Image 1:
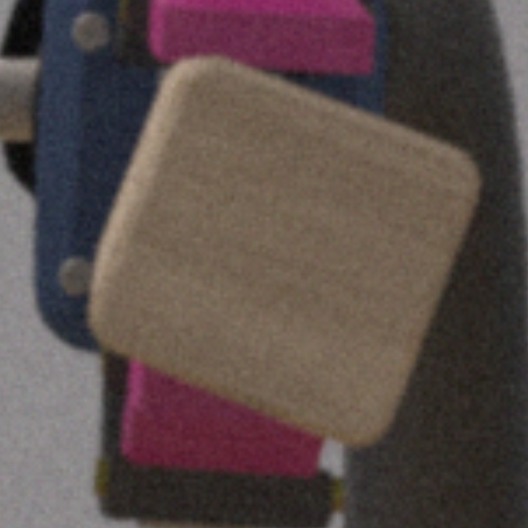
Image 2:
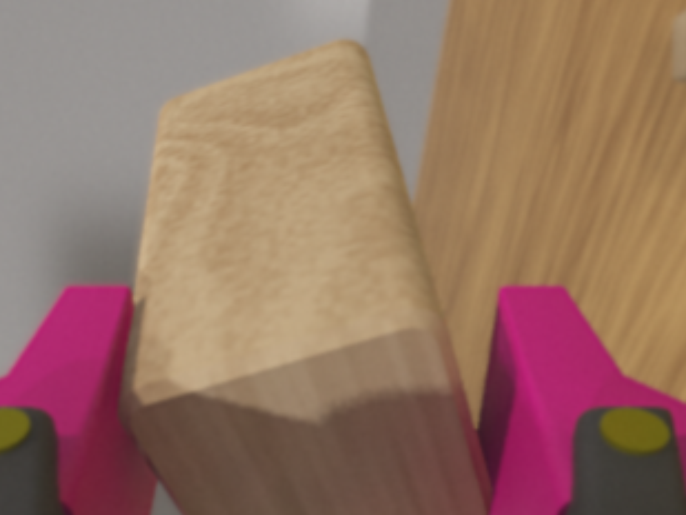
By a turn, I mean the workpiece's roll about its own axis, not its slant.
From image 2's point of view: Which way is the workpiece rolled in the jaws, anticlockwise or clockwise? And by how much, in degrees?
17.8° anticlockwise
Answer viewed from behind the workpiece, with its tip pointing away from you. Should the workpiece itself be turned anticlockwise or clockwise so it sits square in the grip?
clockwise
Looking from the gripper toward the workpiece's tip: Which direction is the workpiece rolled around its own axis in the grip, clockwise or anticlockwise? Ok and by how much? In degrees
17.8° anticlockwise
